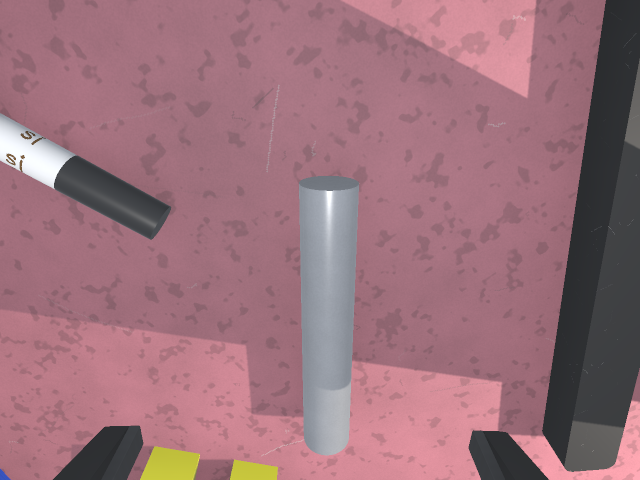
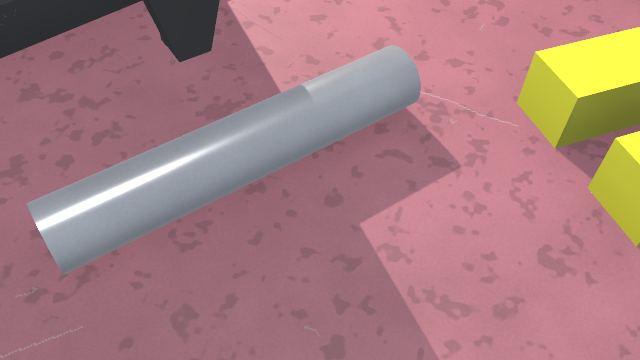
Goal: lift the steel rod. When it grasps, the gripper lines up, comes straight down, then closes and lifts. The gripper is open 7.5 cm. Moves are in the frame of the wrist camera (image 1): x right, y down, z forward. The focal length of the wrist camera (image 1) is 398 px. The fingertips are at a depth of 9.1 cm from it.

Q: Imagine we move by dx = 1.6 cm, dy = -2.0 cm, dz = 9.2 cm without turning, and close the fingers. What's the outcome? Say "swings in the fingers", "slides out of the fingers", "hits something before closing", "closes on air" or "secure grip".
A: secure grip

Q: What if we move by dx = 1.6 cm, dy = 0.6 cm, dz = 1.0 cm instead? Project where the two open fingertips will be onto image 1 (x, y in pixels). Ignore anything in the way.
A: [225, 438] and [519, 442]
